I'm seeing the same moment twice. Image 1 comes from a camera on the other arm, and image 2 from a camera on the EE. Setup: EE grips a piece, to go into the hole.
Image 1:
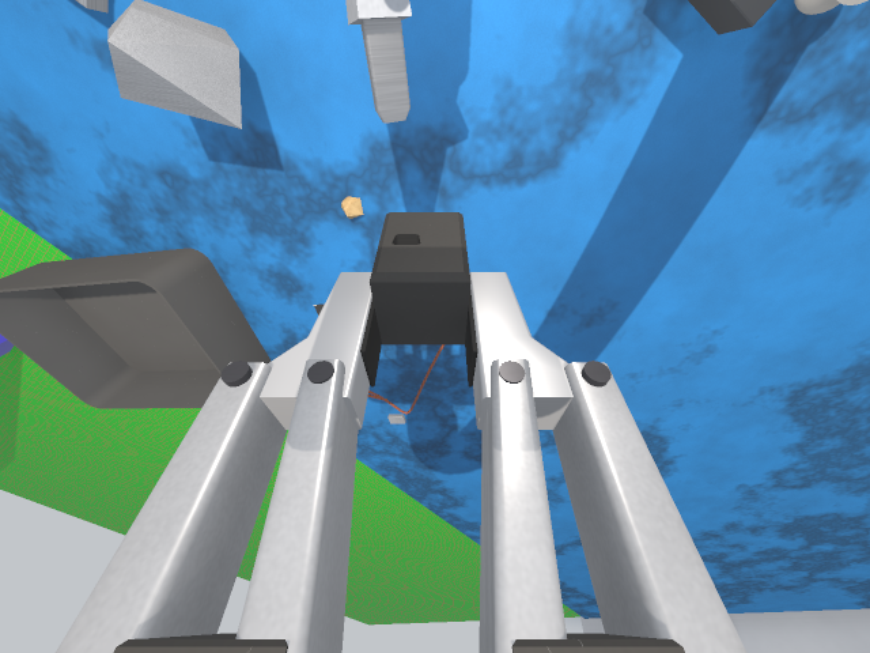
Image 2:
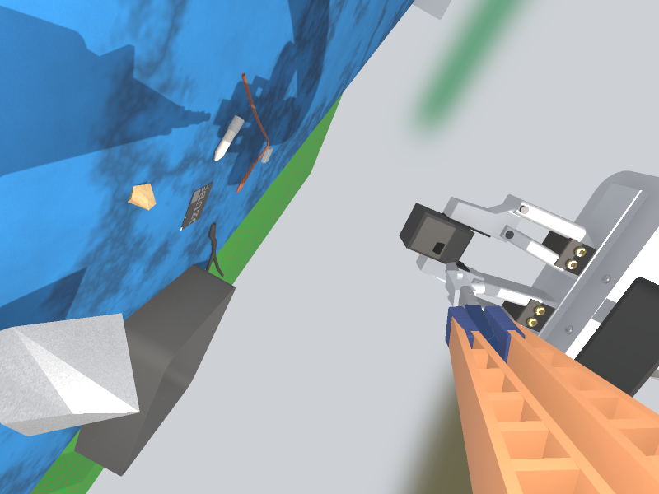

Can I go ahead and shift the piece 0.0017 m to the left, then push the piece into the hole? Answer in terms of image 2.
No. That move goes the wrong way. Swing the piece's rear end 6.6 degrees to the right, pivoting on its leading end. Turn it 23.9 degrees clockwise, as seen from its rear end. Shift the piece 0.0017 m to the right. Then slide it straight in.
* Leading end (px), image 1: [393, 121]
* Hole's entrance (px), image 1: [406, 239]
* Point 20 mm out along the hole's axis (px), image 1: [399, 149]
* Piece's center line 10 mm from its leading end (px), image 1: [383, 51]
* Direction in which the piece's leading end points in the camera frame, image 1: [0.07, 0.77, 0.64]
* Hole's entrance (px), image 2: [438, 248]
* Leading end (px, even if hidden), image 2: [449, 266]
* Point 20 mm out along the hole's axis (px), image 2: [450, 262]
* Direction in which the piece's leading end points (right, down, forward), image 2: [0.10, -0.36, 0.93]
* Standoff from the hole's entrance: 0.0245 m
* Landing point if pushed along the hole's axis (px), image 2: [435, 248]
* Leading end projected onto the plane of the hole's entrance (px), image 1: [403, 236]
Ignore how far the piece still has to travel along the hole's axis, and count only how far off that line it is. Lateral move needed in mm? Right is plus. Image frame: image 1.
0.7 mm
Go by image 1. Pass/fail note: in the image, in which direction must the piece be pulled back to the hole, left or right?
Right
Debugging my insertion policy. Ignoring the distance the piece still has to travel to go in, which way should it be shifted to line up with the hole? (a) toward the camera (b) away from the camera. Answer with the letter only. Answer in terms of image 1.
a
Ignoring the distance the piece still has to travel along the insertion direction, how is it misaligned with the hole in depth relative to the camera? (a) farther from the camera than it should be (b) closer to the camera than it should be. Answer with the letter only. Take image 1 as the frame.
a
